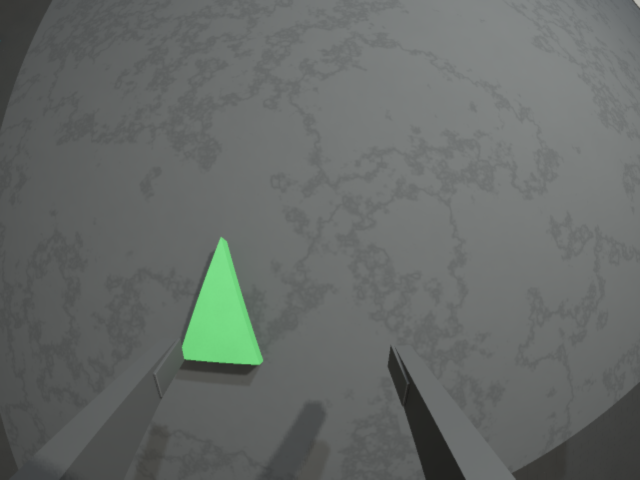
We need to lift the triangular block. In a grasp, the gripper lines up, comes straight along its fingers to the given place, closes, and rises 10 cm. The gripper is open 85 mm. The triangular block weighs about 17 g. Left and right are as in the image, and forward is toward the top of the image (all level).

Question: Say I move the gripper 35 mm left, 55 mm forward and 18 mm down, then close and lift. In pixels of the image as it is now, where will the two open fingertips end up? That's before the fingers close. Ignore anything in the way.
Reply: (141, 230) and (304, 232)

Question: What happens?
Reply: The fingers miss it, and close on air.
